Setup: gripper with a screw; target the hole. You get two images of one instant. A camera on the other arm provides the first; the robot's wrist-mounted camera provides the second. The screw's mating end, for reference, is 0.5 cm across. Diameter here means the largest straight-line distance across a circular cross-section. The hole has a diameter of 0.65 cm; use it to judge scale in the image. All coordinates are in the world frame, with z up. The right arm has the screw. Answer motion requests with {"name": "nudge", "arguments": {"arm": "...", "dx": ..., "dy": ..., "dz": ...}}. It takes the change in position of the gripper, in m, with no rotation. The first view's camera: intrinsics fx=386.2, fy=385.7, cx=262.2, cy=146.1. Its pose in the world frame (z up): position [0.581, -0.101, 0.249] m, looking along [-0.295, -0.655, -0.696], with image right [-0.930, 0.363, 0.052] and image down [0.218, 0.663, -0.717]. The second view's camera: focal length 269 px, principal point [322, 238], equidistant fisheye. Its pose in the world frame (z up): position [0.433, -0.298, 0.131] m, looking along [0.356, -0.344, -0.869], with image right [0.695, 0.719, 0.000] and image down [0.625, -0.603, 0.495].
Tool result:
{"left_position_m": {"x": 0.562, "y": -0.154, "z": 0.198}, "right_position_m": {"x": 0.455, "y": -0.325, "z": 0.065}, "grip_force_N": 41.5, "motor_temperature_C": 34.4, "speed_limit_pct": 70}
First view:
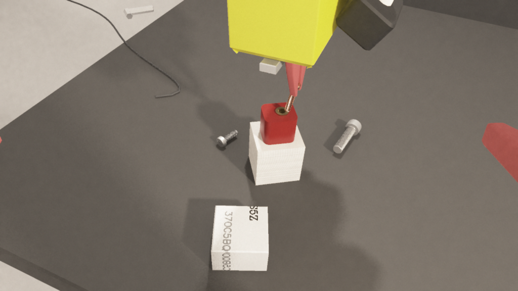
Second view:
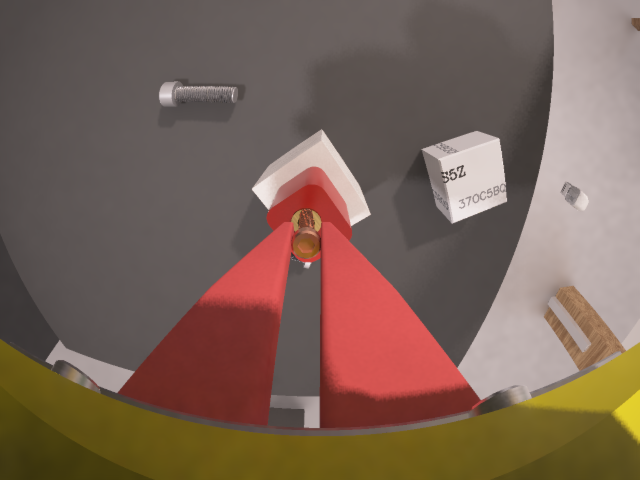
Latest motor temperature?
34.4 C

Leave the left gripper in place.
{"name": "nudge", "arguments": {"arm": "left", "dx": 0.000, "dy": 0.000, "dz": 0.000}}
